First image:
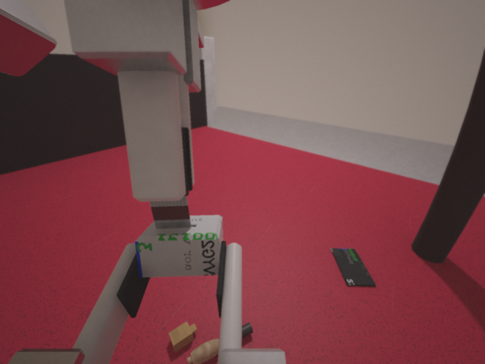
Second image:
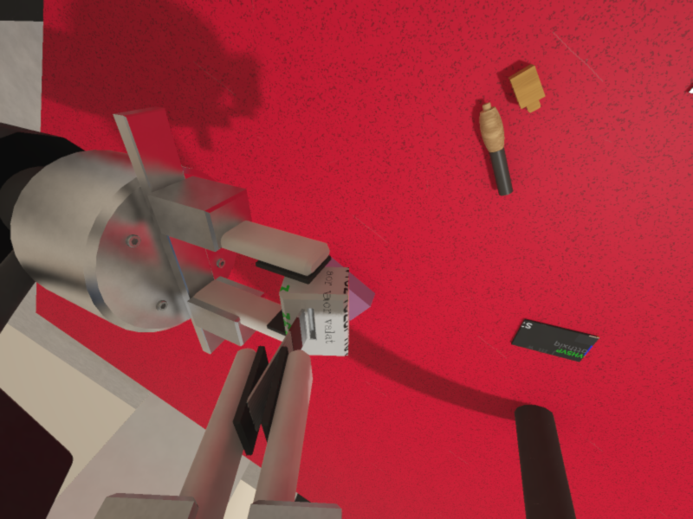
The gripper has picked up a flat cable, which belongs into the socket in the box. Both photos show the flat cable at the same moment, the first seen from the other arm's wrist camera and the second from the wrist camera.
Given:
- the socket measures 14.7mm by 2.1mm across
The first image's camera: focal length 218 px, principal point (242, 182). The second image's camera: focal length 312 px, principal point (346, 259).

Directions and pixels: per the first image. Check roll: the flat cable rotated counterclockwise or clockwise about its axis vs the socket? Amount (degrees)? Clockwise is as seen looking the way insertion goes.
0°

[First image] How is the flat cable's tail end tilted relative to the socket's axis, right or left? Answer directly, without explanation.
Left

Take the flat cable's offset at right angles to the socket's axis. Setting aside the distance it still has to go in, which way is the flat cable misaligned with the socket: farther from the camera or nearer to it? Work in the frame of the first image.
Nearer

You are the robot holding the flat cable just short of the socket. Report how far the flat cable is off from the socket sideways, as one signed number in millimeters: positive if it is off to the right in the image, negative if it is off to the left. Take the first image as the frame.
-1 mm

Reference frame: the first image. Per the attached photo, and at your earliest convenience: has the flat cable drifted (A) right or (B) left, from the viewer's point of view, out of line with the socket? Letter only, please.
B

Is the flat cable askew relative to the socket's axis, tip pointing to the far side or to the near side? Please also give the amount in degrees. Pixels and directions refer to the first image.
Far side, 13°

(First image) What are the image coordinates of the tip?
(173, 227)

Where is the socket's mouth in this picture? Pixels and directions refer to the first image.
(177, 225)

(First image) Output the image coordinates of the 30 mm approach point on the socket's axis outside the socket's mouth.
(171, 150)

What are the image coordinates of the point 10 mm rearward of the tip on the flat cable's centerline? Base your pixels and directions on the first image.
(169, 205)

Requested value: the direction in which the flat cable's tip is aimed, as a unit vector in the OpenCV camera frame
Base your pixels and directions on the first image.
[0.02, 0.89, 0.45]

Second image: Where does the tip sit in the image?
(304, 323)

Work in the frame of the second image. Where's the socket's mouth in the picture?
(311, 324)

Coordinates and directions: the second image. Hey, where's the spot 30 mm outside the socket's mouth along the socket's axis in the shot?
(296, 410)

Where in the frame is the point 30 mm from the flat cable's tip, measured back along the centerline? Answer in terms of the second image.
(259, 404)

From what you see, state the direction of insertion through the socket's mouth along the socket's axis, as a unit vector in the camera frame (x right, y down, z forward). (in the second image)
[0.04, -0.57, 0.82]

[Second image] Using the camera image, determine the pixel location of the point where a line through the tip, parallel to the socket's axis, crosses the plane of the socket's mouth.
(304, 323)

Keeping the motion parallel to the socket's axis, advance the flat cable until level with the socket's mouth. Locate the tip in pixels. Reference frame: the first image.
(173, 228)
